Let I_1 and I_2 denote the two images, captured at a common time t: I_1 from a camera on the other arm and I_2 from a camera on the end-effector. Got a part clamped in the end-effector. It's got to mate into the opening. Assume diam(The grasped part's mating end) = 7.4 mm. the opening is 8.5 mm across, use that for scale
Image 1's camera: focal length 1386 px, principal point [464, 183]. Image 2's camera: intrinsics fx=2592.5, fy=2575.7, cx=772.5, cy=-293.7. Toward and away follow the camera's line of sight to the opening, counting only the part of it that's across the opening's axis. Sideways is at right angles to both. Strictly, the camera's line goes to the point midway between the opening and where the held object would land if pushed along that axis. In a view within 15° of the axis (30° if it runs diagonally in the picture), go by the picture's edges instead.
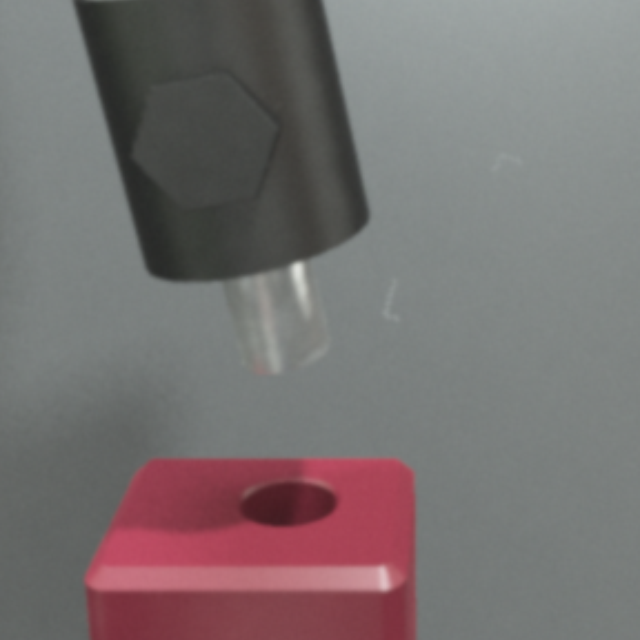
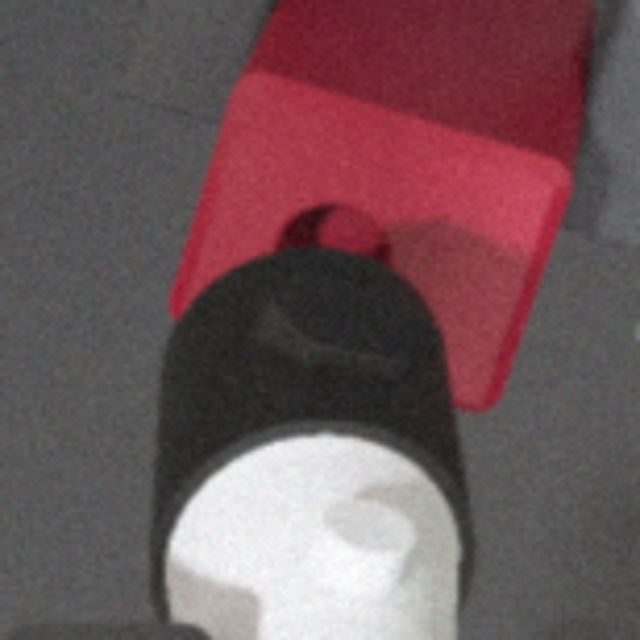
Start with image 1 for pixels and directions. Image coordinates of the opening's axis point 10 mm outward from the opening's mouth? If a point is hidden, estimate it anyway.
[285, 397]

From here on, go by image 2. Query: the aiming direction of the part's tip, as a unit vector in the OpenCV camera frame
[-0.20, -0.25, 0.95]

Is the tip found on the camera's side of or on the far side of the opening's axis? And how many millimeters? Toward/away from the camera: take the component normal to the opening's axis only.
Camera's side, 4 mm

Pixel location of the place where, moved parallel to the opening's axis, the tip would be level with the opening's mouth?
[335, 209]

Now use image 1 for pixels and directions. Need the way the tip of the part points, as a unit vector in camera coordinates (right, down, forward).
[0.19, 0.94, 0.28]

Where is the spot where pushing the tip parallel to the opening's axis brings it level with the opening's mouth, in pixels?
[293, 523]

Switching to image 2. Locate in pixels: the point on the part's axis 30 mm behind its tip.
[313, 542]

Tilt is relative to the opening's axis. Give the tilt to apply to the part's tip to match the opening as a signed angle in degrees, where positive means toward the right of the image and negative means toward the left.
+10.7°

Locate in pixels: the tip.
[301, 300]

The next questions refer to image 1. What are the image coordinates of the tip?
[287, 355]

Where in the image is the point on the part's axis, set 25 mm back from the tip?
[215, 64]

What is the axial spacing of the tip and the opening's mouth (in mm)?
16 mm

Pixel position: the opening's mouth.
[289, 501]

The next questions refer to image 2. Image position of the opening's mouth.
[332, 258]

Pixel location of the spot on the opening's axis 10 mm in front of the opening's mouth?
[310, 318]
